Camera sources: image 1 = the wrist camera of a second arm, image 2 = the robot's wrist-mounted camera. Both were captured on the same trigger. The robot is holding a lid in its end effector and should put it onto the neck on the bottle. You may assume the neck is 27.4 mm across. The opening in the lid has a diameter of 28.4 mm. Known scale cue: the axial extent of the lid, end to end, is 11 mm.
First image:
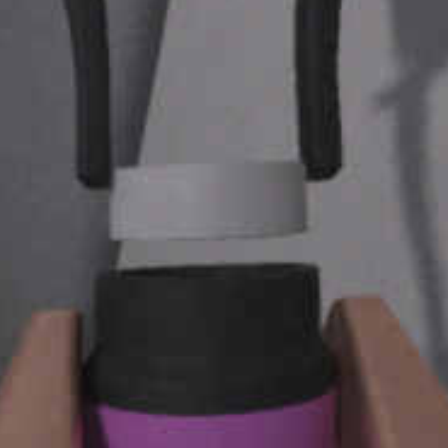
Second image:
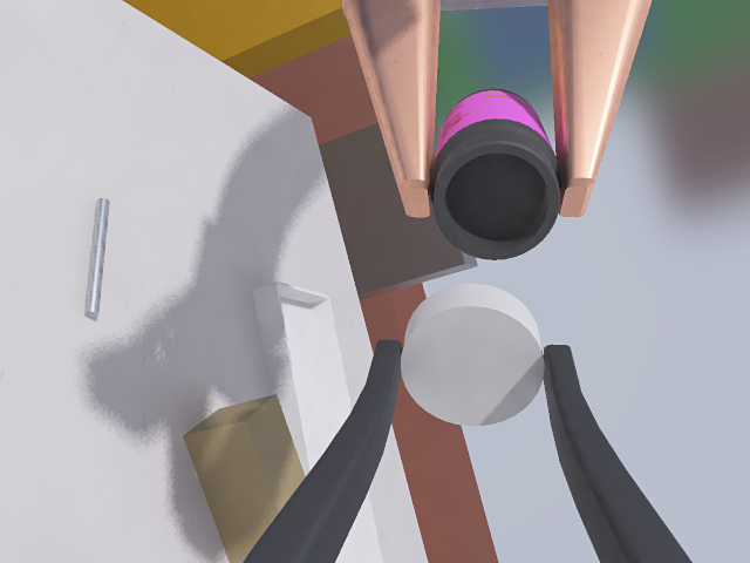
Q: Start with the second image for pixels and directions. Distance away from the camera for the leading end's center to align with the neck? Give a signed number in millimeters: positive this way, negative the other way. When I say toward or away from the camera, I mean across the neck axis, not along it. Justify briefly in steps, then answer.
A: The second image: leading end at [471, 342], neck at [495, 203]
The first image: leading end at [209, 237], neck at [207, 270]
Let g be the gap along the axis, d the offset away from the second image's camera, and s the offset to the right in the second image
s ≈ -6.1 mm
In the second image it looks 32.0 mm out along the axis: 0.32 g + 0.94 d + 0.06 s = 32.0
In the first image it looks 5.5 mm out along the axis: 1.0 g + 0.06 d - 0.01 s = 5.5
Solving: g = 3.4 mm, d = 33.3 mm
=> -33.3

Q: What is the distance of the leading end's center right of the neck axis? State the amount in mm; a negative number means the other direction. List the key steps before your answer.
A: Leading end at [471, 342], neck at [495, 203]
Gap along the axis ≈ 3.3 mm
Pushed straight on, it lands at [471, 335]
Its miss has a component of 26.9 px left
Scale that way ≈ 4.41 px/mm
Offset = 26.9 / 4.41 = 6.1 mm
=> -6.1
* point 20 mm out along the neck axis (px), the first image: [204, 114]
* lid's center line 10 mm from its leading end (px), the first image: [207, 176]
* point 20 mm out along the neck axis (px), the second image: [498, 237]
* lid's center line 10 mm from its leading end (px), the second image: [471, 365]
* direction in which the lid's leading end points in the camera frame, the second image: [0.14, -0.43, 0.89]
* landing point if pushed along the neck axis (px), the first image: [209, 257]
